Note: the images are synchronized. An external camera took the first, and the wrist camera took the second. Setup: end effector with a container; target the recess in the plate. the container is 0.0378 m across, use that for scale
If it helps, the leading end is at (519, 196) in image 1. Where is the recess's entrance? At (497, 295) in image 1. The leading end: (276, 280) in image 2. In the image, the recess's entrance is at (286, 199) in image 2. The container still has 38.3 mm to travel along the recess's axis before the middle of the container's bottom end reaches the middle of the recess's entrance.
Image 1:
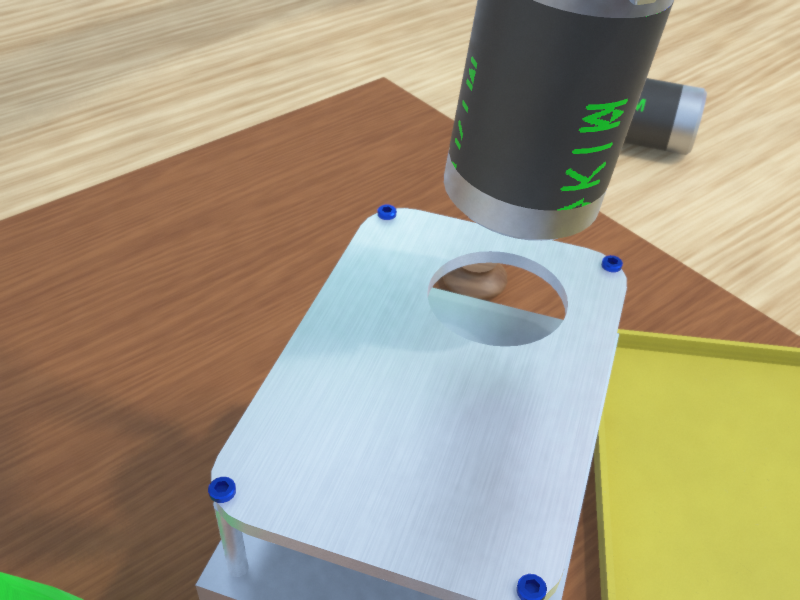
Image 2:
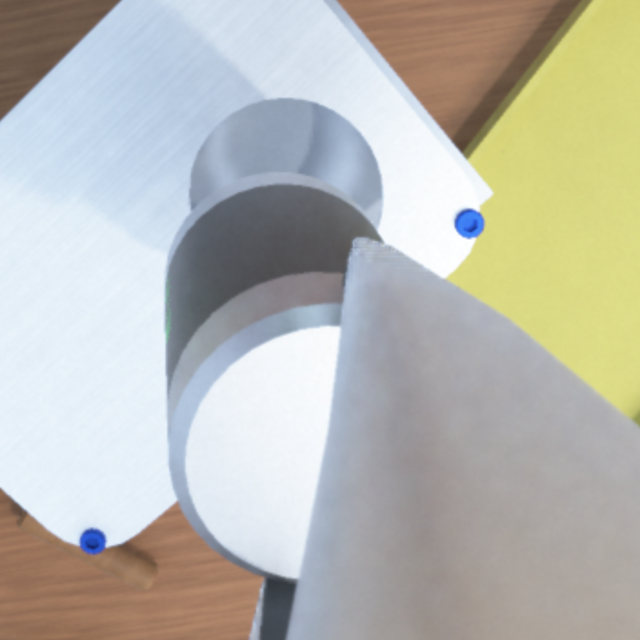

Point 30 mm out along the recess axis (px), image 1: (509, 208)
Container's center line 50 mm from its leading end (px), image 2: (311, 400)

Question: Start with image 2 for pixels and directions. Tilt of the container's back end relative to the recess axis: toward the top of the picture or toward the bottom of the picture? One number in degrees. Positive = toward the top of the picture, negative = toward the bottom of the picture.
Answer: -2.8

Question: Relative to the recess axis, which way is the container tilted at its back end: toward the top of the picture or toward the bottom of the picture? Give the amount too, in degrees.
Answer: Down, 2.8°
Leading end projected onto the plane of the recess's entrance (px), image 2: (275, 228)
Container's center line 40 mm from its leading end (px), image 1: (562, 40)

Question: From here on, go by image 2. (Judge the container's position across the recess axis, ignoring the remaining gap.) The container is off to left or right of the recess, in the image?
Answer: Left

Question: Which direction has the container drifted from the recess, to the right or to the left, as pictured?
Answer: It has drifted to the left.
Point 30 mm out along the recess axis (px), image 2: (288, 234)

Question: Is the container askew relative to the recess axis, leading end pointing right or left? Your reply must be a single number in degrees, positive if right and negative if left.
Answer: -5.0

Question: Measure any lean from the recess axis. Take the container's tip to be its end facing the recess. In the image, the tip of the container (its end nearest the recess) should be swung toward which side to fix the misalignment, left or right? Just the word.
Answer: right

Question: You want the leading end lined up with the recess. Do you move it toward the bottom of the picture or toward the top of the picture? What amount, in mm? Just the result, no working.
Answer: Up, 5.8 mm
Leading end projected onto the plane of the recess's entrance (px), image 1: (502, 311)
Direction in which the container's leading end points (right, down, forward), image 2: [-0.13, -0.45, 0.88]

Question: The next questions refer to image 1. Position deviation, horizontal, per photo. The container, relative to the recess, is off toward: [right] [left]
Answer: Right
